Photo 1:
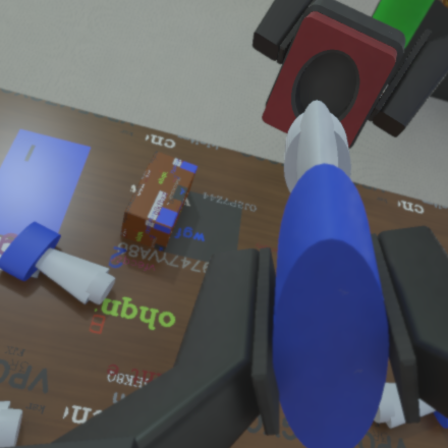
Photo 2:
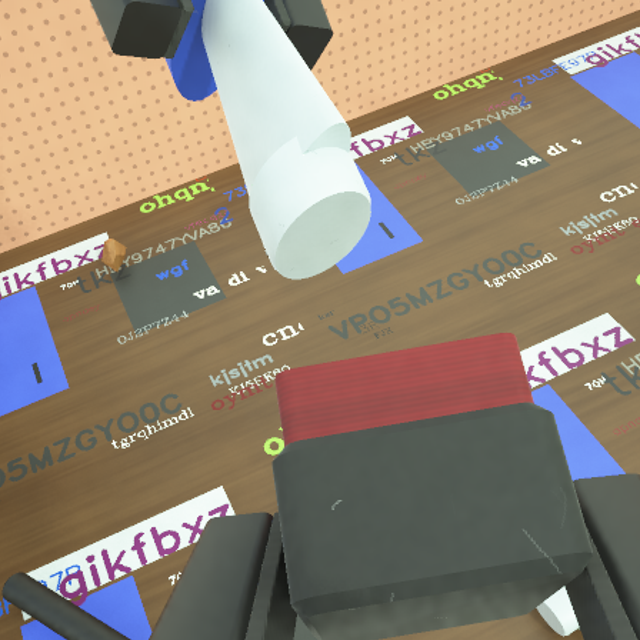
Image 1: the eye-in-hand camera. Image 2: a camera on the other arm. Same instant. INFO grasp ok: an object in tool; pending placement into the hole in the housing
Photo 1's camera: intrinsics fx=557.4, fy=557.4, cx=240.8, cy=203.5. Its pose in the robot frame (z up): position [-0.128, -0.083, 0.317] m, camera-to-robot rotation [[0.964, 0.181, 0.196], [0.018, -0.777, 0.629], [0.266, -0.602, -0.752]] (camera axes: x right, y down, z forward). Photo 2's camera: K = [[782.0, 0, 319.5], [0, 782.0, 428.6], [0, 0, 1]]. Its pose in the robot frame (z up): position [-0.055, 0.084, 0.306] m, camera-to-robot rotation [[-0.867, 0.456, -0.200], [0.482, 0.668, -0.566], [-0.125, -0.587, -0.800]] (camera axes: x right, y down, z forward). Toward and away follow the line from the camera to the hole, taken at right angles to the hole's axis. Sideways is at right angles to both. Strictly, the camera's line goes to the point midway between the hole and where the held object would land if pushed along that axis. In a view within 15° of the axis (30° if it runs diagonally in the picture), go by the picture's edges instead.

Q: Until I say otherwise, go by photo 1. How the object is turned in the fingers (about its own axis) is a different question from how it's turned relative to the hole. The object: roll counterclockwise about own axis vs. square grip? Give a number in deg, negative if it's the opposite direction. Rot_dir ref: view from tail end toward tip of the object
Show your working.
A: Across its tip, its midline runs from (286, 150) to (345, 148)
Square in the fingers, that would run from (287, 153) to (345, 145)
So it's rolled about 7° clockwise
Answer: -7
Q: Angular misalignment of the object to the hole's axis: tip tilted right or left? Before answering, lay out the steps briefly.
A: Tip at (316, 149)
50 mm back along its center line: (325, 293)
If it were straight, that would be at (256, 276)
The difference has a component of 68.8 px right
At about 6.74 px/mm, that's 68.8 / 6.74 = 10.2 mm
Its tail end leans asin(10.2 / 50) = 12° that way, so its tip points left
Answer: left
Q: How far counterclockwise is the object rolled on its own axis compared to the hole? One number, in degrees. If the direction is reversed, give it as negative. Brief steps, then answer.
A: Across its tip, its midline runs from (286, 150) to (345, 148)
Matched to the hole, that would run from (289, 138) to (342, 159)
So it's rolled about 25° counterclockwise
Answer: 25
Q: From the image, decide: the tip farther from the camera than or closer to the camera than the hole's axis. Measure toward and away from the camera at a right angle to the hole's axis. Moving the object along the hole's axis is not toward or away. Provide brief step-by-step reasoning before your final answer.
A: Photo 1: tip at (316, 149), hole at (324, 91)
Photo 2: tip at (322, 238), hole at (392, 408)
Let g be the gap along the axis, d the offset away from photo 1's camera, and s the offset to the right in photo 1
s ≈ 4.6 mm
In photo 1 it looks 11.9 mm out along the axis: 0.33 g + 0.94 d - 0.04 s = 11.9
In photo 2 it looks 25.0 mm out along the axis: 0.93 g - 0.37 d + 0.03 s = 25.0
Solving: g = 27.9 mm, d = 3.0 mm
Answer: farther
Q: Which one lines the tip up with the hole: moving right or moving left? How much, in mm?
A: left, 4.6 mm
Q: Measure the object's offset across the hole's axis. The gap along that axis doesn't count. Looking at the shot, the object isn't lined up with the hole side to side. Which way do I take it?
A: Left
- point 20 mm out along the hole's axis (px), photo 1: (310, 116)
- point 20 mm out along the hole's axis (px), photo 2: (364, 269)
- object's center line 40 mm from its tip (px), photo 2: (230, 29)
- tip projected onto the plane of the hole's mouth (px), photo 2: (356, 424)
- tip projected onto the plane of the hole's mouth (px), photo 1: (334, 109)
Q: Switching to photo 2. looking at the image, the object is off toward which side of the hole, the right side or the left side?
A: the left side
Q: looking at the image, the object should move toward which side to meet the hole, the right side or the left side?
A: the right side
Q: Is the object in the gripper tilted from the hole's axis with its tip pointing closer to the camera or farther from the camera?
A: farther
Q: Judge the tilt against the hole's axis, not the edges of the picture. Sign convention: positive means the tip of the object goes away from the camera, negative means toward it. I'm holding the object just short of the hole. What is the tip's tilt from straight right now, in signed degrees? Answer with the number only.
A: 3
